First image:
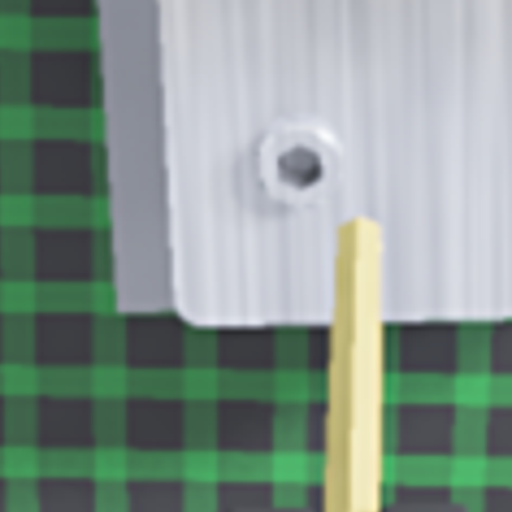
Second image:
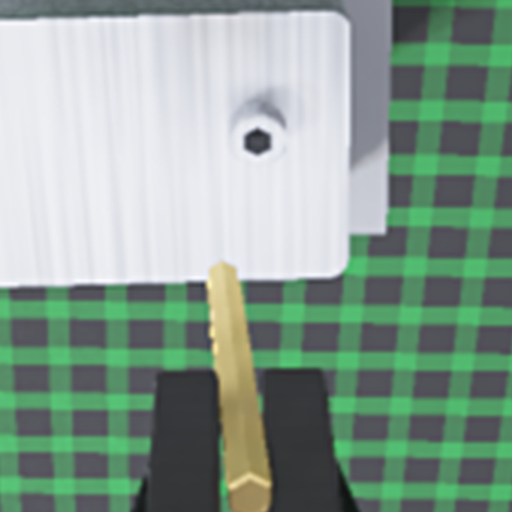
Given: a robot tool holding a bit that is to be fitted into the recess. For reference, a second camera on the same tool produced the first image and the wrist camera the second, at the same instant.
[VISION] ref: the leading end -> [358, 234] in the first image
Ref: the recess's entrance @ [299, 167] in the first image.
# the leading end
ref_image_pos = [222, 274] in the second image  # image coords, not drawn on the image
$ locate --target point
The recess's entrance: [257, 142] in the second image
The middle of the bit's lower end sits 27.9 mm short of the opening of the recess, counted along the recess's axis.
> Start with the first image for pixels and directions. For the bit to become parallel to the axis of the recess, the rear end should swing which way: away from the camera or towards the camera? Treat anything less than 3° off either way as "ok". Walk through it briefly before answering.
Leading end at [358, 234]
30 mm back along its center line: [352, 477]
If it were straight, that would be at [367, 384]
The difference has a component of 100.8 px away from the camera
At about 11.85 px/mm, that's 100.8 / 11.85 = 8.5 mm
Its rear end leans asin(8.5 / 30) = 16° that way, so its leading end points towards the camera
So: Towards
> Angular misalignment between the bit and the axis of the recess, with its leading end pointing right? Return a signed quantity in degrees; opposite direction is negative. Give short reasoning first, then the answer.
Leading end at [358, 234]
30 mm back along its center line: [352, 477]
If it were straight, that would be at [367, 384]
The difference has a component of 15.8 px left
At about 13.04 px/mm, that's 15.8 / 13.04 = 1.2 mm
Its rear end leans asin(1.2 / 30) = 2° that way, so its leading end points right
So: 2
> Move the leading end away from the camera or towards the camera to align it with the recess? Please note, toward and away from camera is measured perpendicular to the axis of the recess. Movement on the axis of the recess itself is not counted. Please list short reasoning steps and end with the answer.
The first image: leading end at [358, 234], recess at [299, 167]
The second image: leading end at [222, 274], recess at [257, 142]
Let g be the gap along the axis, d the offset away from the first image's camera, and s the offset to the right in the first image
s ≈ 5.6 mm
In the first image it looks 5.9 mm out along the axis: 0.35 g + 0.94 d - 0.04 s = 5.9
In the second image it looks 17.5 mm out along the axis: 0.52 g - 0.85 d - 0.04 s = 17.5
Solving: g = 27.8 mm, d = -3.8 mm
So: Away
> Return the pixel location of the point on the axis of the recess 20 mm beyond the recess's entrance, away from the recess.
[298, 240]
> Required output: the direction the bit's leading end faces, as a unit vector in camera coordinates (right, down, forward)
[0.04, -0.51, 0.86]
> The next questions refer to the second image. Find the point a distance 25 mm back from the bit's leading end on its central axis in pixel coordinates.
[232, 351]
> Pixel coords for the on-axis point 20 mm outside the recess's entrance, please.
[262, 217]
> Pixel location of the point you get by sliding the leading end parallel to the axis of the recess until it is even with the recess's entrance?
[221, 163]
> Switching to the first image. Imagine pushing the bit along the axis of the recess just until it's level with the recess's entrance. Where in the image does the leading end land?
[352, 133]
